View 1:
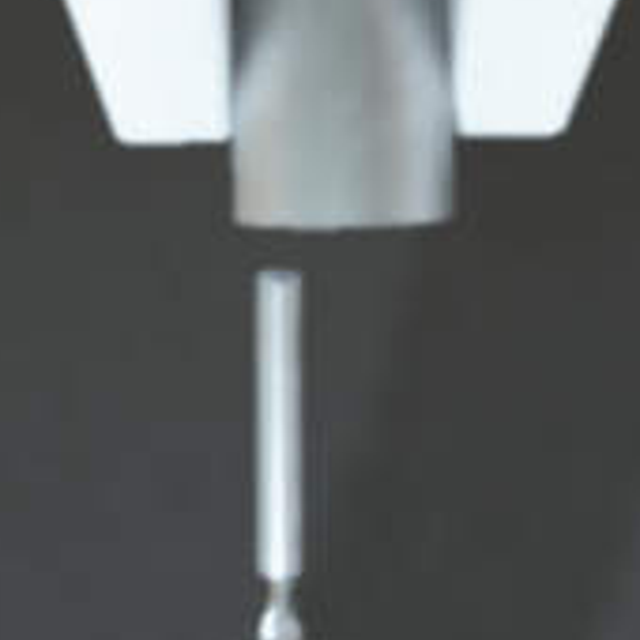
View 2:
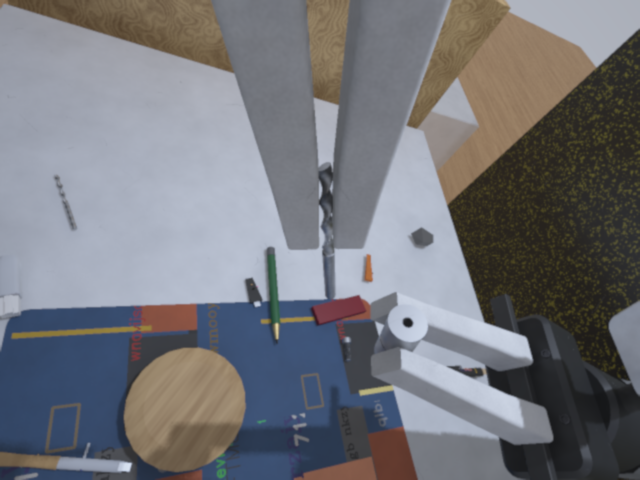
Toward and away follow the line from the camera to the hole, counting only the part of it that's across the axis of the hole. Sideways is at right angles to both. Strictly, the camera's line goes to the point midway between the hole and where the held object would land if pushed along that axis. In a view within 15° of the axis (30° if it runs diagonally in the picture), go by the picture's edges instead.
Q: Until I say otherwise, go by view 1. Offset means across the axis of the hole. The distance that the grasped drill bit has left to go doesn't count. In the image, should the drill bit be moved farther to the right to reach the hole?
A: Yes

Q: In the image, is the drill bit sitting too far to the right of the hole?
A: No

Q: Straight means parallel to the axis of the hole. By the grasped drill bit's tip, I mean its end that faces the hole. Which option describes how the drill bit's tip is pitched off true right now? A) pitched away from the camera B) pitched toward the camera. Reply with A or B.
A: B

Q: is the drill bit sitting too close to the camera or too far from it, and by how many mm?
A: too far from the camera, 32 mm

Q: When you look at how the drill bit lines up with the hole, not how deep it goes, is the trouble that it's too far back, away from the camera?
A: Yes
